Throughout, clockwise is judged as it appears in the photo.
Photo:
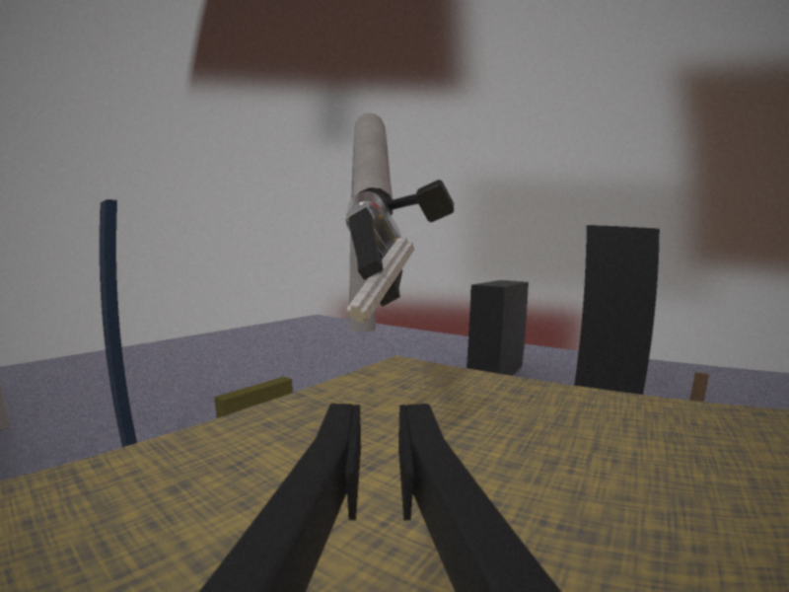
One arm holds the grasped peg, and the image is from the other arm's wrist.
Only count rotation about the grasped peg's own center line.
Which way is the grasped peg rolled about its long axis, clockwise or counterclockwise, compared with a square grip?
Clockwise
